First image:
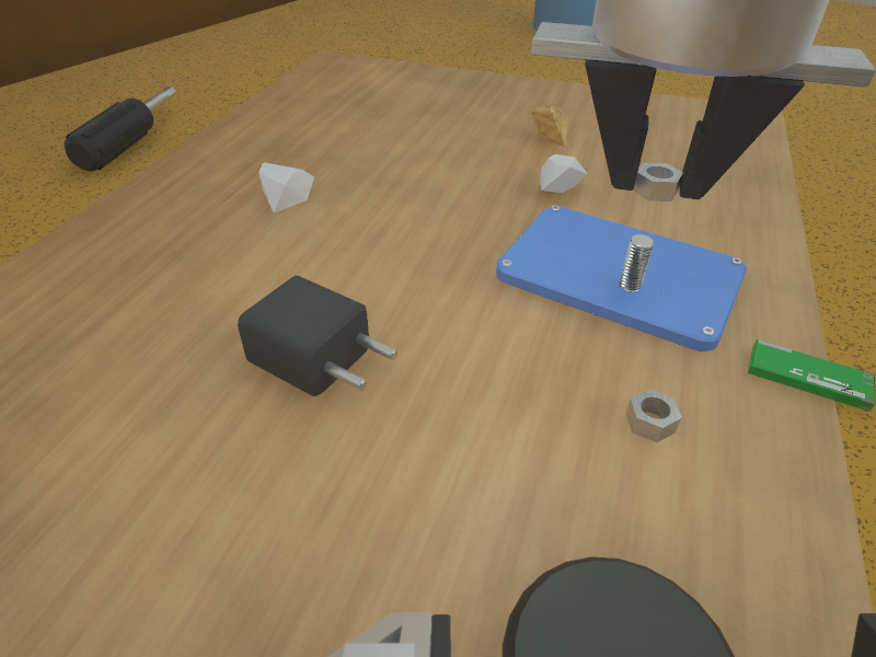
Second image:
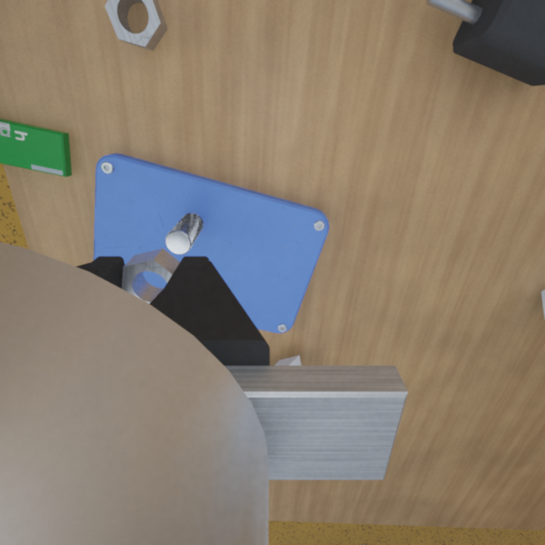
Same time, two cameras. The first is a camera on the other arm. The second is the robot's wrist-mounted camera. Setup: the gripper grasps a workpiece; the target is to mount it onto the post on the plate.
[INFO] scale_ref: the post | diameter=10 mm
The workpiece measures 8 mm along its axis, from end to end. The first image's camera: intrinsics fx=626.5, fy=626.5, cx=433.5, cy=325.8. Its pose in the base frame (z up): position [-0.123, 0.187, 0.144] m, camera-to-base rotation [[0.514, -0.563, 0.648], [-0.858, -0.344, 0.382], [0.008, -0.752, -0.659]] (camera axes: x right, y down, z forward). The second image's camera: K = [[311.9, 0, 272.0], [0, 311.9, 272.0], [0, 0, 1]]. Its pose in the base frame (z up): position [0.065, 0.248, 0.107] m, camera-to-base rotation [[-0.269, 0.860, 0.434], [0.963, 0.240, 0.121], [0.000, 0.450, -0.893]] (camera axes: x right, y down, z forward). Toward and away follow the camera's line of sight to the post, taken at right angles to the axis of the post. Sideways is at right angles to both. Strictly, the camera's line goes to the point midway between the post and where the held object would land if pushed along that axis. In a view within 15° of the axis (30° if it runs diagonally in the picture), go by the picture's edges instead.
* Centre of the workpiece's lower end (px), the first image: [654, 191]
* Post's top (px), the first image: [642, 240]
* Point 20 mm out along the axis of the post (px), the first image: [653, 198]
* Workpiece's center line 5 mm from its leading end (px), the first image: [657, 180]
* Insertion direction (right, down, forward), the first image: [-0.01, 0.75, 0.66]
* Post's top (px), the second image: [178, 243]
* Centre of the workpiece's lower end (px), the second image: [159, 273]
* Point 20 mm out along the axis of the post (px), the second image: [161, 265]
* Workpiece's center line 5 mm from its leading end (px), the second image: [154, 281]
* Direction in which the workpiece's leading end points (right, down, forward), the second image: [0.00, -0.46, 0.89]
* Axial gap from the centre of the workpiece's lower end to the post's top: 22.3 mm
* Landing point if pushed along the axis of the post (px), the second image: [178, 247]
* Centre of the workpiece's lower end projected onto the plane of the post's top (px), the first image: [642, 238]
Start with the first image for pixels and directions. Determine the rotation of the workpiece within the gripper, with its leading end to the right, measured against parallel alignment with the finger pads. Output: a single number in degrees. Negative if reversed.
0
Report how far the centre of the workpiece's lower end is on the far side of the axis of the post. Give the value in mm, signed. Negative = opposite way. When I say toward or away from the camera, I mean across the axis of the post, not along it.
1.6
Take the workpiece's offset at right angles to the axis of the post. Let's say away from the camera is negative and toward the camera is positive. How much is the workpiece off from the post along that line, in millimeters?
-1.6 mm
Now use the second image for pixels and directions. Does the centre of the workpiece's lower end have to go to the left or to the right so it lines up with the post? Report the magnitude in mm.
0.0 mm
